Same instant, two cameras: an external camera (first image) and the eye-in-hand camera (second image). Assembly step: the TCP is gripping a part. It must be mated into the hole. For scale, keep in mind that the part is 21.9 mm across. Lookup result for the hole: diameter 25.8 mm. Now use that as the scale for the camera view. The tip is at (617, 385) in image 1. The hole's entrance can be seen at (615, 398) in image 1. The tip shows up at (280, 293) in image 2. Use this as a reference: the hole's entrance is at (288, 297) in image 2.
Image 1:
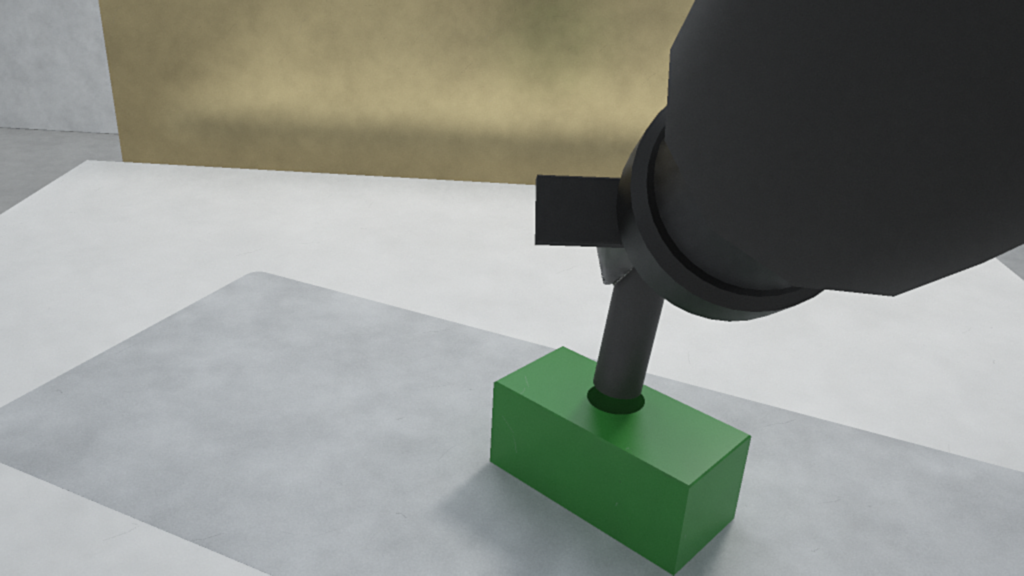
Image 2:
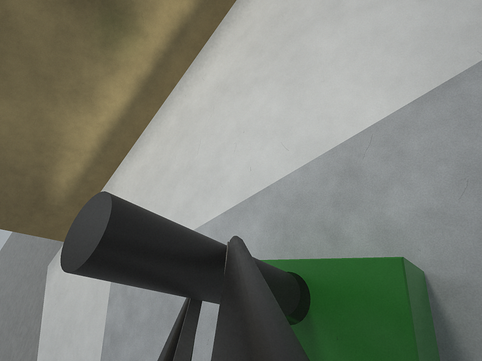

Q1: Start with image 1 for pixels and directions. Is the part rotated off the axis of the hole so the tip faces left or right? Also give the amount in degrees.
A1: Left, 5 degrees

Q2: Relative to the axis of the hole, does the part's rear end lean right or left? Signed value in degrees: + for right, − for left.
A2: 5

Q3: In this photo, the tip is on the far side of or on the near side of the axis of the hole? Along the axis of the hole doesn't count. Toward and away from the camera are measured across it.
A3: Far side
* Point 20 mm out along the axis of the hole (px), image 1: (620, 358)
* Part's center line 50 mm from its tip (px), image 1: (641, 283)
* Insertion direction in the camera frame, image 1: [-0.05, 0.90, 0.43]
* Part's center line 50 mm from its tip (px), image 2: (218, 272)
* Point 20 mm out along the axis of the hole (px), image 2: (265, 293)
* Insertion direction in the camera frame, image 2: [0.65, 0.37, 0.66]
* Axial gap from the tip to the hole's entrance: 5 mm
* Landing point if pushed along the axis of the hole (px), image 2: (286, 294)
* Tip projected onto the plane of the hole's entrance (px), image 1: (616, 395)
